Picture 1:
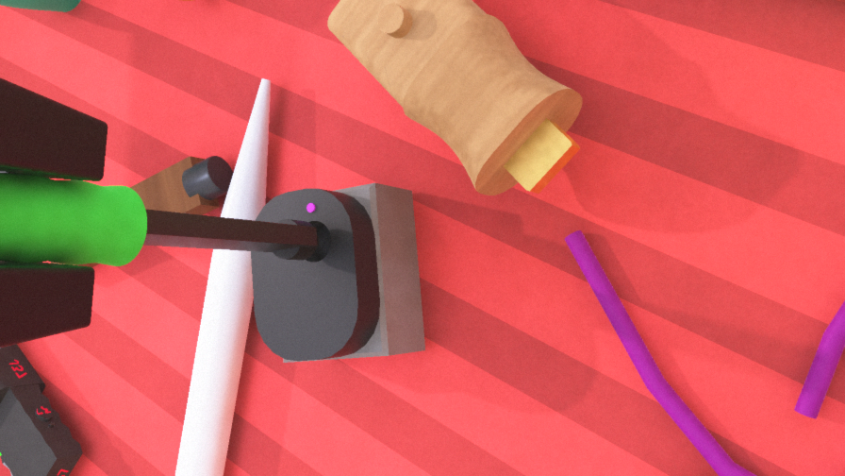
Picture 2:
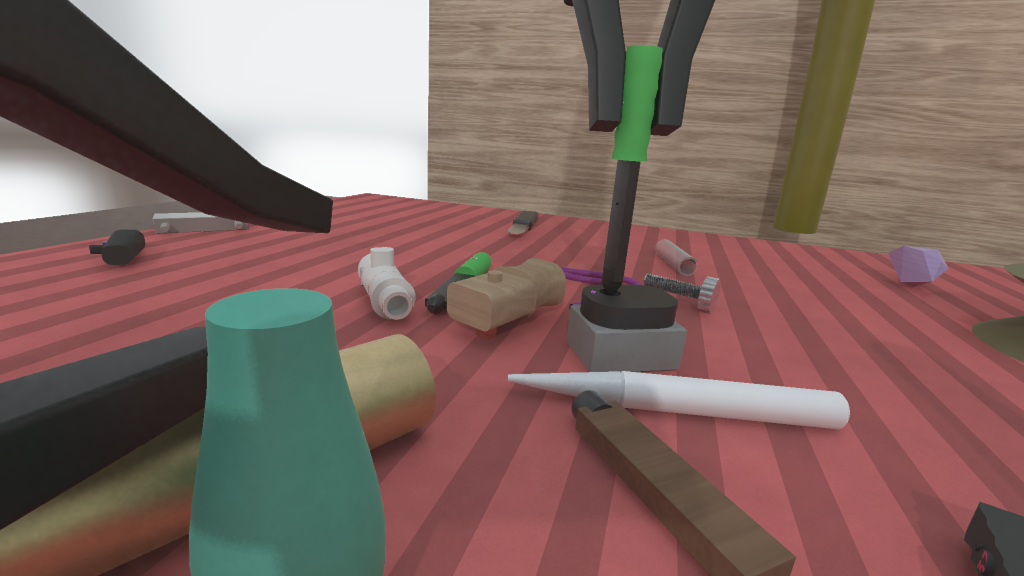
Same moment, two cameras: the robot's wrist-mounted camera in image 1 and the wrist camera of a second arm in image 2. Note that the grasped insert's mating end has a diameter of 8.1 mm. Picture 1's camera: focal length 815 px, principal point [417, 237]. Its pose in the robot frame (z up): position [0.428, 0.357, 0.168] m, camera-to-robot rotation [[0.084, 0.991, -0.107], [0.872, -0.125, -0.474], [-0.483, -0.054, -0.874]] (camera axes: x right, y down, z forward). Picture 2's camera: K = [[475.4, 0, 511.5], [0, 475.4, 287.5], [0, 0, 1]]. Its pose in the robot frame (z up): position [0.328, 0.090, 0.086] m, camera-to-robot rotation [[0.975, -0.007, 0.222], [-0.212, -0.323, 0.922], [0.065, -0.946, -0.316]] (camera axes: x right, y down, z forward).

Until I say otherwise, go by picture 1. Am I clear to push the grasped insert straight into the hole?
Yes. It's lined up and straight, so push it straight in.

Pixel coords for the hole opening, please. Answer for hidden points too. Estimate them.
[314, 241]

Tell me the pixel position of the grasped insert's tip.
[312, 241]

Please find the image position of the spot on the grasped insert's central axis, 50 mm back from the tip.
[124, 226]

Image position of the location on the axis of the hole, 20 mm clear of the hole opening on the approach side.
[251, 236]

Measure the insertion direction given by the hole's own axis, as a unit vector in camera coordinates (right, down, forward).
[0.48, 0.05, 0.87]

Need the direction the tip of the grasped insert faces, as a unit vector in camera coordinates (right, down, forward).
[0.48, 0.05, 0.87]

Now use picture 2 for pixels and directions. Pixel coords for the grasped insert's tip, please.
[610, 292]

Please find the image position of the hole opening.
[610, 292]

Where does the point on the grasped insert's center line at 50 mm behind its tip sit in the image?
[628, 163]

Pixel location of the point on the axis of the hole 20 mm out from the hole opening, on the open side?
[616, 243]

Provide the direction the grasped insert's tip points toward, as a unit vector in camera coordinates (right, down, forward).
[-0.07, 0.95, 0.32]

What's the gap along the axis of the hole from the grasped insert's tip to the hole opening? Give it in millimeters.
0.2 mm

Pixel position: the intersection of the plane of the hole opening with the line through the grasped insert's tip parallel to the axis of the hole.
[610, 292]

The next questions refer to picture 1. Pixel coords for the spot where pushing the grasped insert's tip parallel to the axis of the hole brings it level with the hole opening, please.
[312, 241]
